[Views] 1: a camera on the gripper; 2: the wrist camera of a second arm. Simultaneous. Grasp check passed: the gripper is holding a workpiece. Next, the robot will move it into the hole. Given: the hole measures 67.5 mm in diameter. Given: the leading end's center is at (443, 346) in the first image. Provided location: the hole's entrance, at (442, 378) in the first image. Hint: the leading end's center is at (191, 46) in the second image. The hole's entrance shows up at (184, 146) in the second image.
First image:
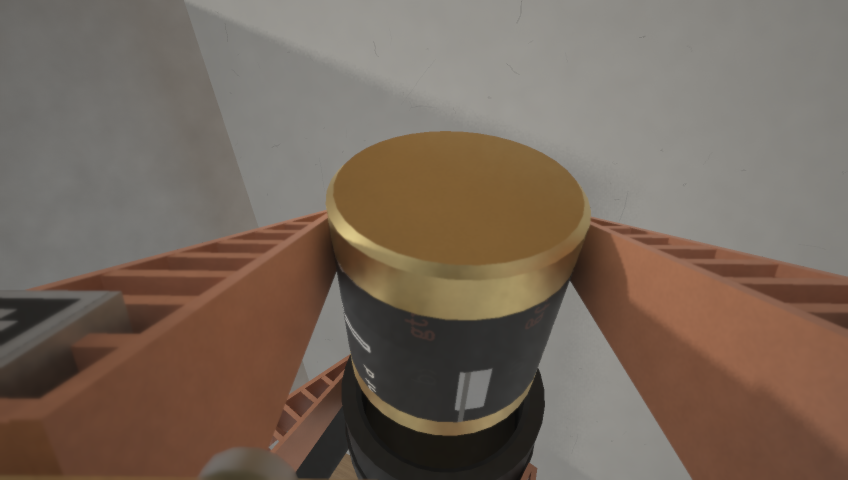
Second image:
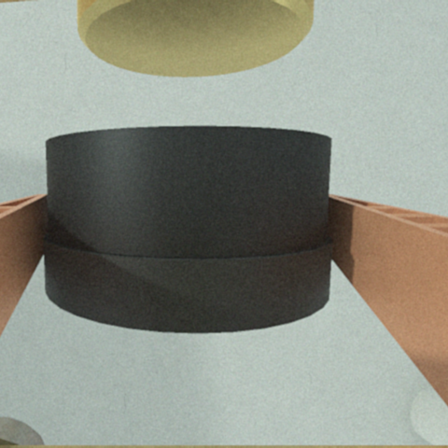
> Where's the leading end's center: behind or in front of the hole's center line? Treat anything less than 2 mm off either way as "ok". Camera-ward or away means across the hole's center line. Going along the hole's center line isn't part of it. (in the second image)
In front
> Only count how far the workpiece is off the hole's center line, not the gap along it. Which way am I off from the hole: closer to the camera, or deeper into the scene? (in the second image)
Closer to the camera.
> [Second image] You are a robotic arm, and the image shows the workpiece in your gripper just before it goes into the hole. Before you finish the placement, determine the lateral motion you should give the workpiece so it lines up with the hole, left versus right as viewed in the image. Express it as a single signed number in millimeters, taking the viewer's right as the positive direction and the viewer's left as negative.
-1.8 mm
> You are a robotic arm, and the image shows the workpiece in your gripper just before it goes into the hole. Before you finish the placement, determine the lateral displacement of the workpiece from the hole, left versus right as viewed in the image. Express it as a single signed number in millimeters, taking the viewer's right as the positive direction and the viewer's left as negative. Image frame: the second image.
+1.8 mm
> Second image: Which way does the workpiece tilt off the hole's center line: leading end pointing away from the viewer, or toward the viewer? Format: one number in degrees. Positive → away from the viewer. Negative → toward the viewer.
-1
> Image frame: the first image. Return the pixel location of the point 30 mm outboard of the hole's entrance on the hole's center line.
(446, 333)
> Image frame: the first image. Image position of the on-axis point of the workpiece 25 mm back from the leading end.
(447, 299)
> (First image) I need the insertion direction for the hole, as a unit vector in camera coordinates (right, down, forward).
[-0.01, 0.77, 0.64]
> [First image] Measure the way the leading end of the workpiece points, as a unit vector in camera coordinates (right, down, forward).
[-0.02, 0.77, 0.64]
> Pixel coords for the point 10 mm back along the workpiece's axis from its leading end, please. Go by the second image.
(192, 9)
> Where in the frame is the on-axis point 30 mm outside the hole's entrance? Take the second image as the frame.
(185, 44)
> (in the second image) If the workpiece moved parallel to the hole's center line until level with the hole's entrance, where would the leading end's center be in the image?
(190, 144)
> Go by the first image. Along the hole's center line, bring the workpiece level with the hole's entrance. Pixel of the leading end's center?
(439, 387)
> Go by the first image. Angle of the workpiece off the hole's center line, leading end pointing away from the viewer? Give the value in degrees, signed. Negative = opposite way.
0
